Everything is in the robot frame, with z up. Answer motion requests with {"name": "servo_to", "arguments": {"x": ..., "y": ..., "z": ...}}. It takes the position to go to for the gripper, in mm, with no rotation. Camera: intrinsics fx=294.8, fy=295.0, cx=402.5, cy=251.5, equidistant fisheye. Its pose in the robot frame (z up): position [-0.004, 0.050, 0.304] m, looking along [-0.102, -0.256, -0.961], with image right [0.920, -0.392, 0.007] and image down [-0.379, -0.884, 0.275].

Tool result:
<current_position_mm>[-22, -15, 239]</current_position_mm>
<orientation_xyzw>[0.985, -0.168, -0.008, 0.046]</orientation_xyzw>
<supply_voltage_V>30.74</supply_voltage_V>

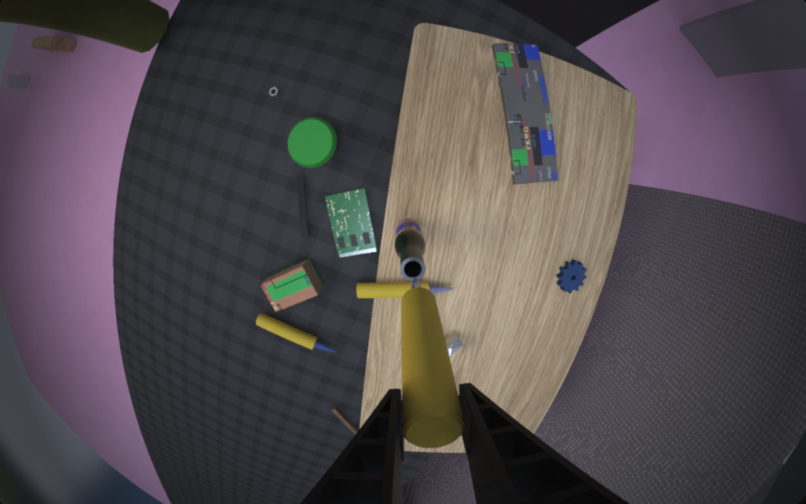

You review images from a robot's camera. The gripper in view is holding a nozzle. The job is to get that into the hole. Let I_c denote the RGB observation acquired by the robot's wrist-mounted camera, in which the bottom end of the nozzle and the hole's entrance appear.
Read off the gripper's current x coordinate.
-22
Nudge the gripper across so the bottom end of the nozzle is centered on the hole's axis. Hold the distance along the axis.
{"name": "servo_to", "arguments": {"x": -23, "y": -17, "z": 239}}
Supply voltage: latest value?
30.74 V
